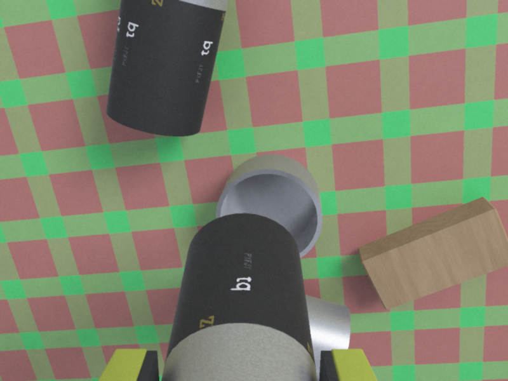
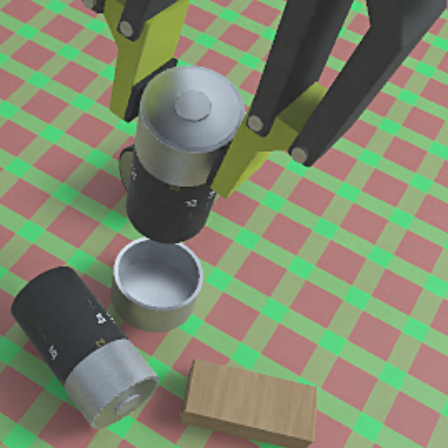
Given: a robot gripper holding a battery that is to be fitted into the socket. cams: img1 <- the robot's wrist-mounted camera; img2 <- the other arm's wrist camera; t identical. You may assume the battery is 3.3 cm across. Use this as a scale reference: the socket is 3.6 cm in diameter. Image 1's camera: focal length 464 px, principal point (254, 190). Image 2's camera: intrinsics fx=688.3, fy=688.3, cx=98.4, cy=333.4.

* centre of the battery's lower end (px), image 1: (243, 259)
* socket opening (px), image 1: (268, 219)
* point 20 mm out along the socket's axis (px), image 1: (264, 245)
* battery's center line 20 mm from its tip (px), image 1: (242, 308)
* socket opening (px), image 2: (158, 272)
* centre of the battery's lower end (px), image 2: (167, 206)
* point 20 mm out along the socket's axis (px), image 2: (165, 244)
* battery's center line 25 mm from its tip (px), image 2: (176, 171)
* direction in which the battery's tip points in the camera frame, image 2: [-0.04, 0.34, 0.94]
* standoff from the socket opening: 3.67 cm
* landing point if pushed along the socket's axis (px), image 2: (155, 260)
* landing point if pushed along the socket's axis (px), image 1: (255, 210)
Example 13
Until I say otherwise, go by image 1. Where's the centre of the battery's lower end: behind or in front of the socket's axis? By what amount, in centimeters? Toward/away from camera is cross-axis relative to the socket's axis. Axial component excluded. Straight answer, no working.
0.27 cm in front
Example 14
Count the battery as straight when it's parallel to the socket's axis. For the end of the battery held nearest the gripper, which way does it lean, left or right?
right
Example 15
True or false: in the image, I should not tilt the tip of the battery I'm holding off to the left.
True
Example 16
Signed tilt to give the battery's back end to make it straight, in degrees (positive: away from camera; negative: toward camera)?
-7°
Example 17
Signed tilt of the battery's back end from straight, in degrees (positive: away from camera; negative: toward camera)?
+7°
